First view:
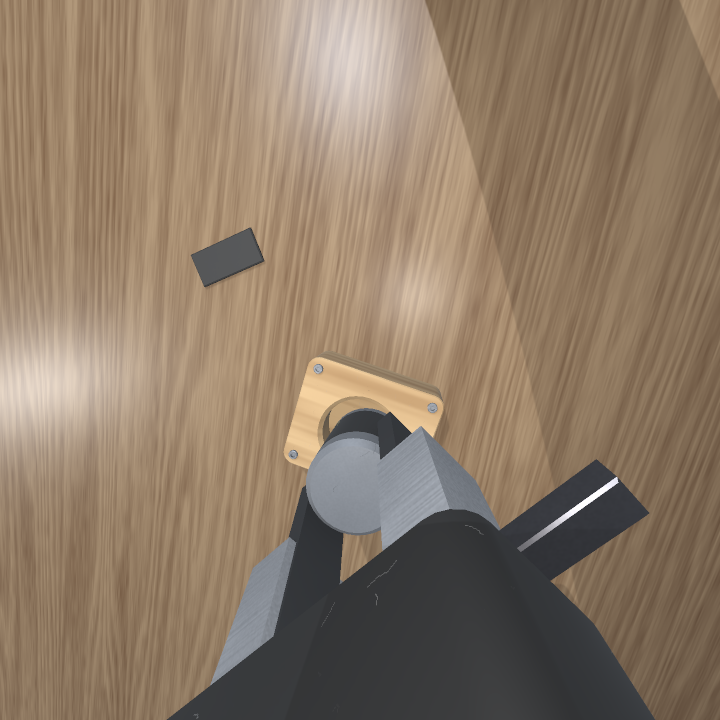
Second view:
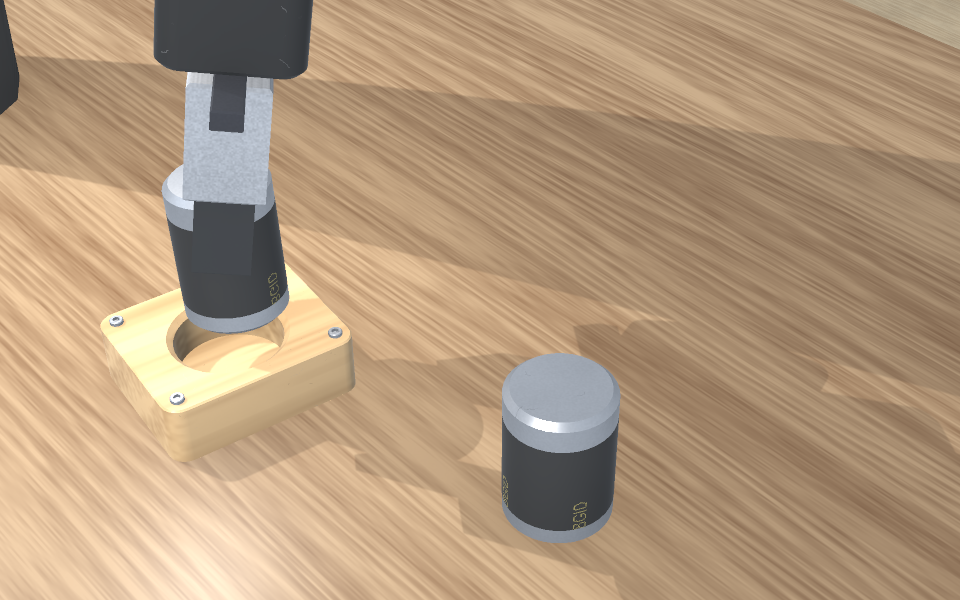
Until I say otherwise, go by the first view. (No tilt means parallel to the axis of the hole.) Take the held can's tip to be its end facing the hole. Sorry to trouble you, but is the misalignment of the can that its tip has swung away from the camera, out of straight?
Yes
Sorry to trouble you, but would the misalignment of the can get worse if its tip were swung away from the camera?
Yes
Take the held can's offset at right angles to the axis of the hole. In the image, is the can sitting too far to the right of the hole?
Yes
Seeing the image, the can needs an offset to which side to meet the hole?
The left
